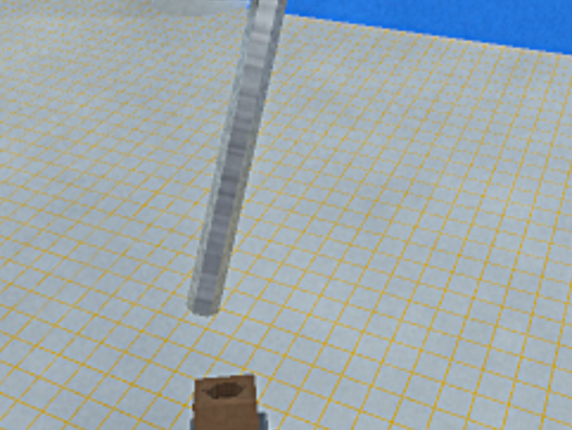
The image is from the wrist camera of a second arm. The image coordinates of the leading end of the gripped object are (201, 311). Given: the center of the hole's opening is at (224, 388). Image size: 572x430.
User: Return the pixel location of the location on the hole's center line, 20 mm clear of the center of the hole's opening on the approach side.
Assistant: (214, 263)

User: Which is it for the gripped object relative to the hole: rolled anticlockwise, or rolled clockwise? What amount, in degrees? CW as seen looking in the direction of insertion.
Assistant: Can't tell exactly from this view: probably between 29° clockwise and 4° anticlockwise. A closer look or another angle would help.

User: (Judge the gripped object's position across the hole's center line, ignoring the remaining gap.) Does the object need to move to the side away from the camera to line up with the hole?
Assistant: No

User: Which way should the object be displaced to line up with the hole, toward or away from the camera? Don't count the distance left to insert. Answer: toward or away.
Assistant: toward

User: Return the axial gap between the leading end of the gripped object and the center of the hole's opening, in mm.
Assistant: 10.1 mm

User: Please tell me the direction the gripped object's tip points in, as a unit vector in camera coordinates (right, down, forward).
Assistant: [-0.22, 0.96, 0.16]

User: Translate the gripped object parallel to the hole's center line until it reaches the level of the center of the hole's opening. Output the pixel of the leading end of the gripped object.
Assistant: (206, 369)

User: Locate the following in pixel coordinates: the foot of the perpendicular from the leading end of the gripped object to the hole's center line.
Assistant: (219, 326)

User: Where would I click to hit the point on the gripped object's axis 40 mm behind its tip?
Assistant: (255, 63)

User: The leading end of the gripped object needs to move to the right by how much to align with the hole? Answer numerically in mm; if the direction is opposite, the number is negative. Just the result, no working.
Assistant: 2.5
